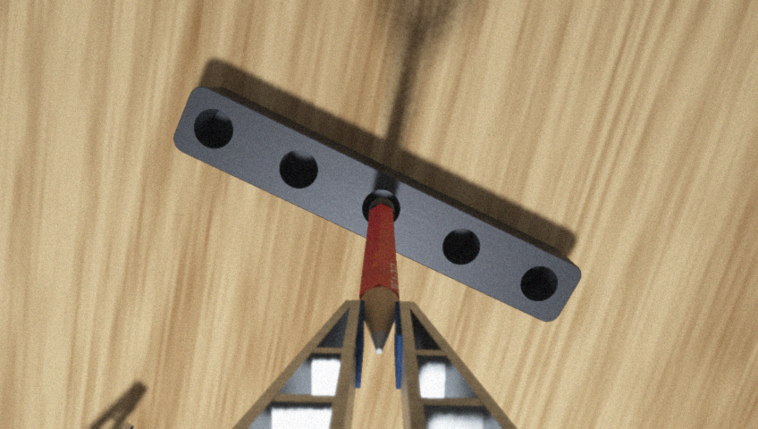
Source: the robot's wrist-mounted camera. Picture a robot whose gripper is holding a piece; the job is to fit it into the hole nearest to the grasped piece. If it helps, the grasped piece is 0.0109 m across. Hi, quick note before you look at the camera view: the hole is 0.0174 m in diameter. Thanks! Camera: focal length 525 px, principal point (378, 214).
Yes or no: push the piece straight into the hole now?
Yes. It's lined up and straight, so push it straight in.
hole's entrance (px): (381, 208)
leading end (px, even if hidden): (381, 209)
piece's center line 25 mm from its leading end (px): (381, 222)
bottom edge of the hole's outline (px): (381, 227)
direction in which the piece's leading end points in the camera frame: [0.01, -0.22, 0.98]
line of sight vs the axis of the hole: 12°
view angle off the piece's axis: 12°
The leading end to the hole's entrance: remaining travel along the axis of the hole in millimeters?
Hard to tell when looking along the axis: about 5 to 30 mm. A look from the side would help.
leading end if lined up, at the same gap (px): (381, 212)
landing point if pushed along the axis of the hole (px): (381, 205)
